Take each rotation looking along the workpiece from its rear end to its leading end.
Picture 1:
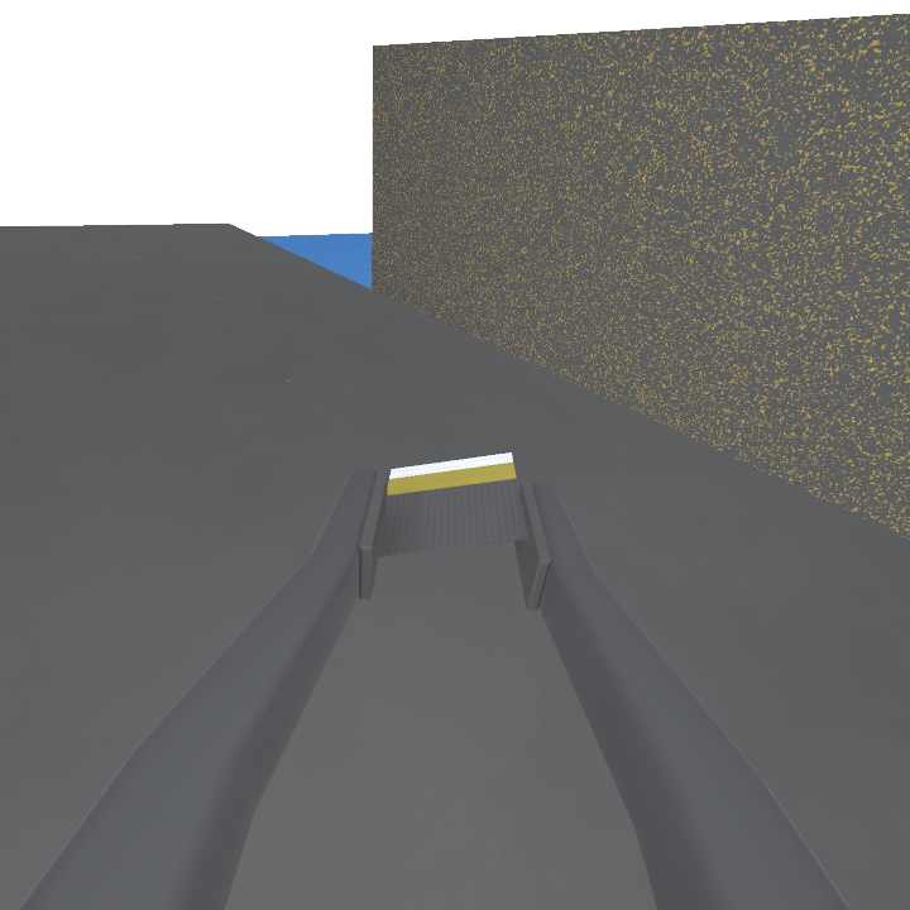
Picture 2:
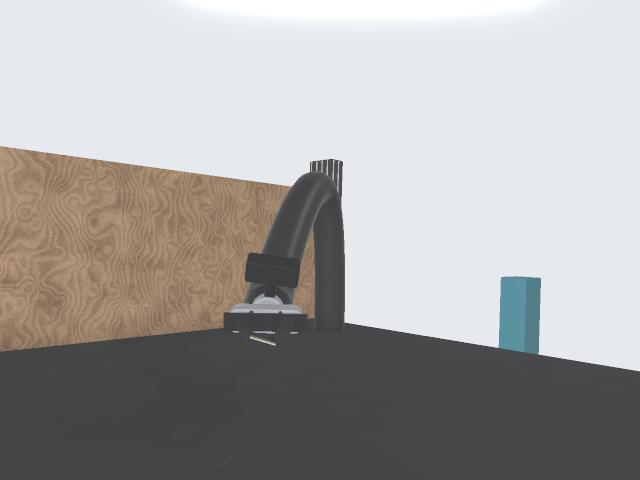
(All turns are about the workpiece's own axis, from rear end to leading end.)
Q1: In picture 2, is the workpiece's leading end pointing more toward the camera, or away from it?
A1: toward
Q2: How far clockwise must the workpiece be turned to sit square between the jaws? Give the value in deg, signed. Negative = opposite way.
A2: +15
